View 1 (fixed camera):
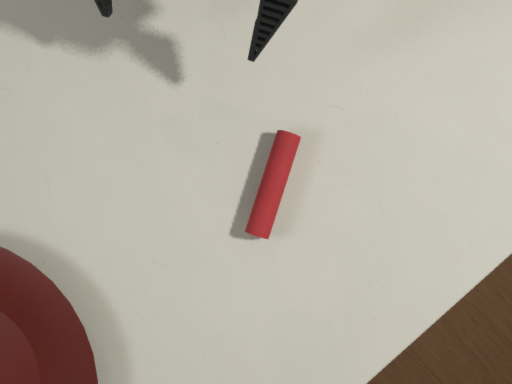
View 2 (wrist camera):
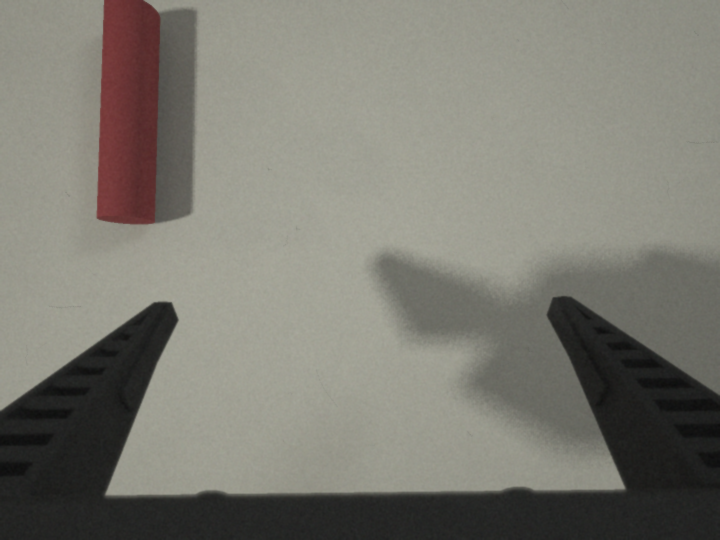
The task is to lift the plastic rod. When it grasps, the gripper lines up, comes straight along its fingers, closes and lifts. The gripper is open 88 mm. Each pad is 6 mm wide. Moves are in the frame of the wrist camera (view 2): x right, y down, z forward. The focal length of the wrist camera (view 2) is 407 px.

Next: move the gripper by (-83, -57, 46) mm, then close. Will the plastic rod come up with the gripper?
Yes.
